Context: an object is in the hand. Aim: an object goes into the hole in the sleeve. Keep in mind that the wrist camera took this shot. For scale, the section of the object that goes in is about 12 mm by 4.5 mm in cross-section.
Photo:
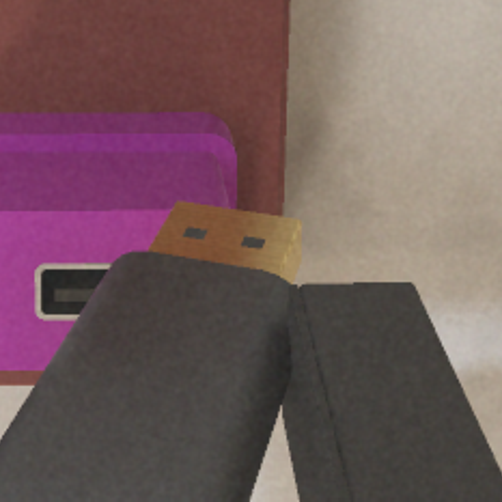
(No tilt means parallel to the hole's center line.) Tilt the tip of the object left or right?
Left
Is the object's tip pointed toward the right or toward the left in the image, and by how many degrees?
Toward the right, 20°
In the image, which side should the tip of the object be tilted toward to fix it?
Left
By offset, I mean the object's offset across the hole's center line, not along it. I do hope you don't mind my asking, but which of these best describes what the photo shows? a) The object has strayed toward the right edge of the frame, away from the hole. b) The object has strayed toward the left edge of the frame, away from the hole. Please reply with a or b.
a
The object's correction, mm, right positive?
-13.3 mm
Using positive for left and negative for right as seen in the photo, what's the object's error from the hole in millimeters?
-13.3 mm
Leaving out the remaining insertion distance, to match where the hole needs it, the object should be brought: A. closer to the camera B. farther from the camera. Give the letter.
B
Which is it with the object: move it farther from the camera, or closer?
Move it farther from the camera, 5.6 mm.
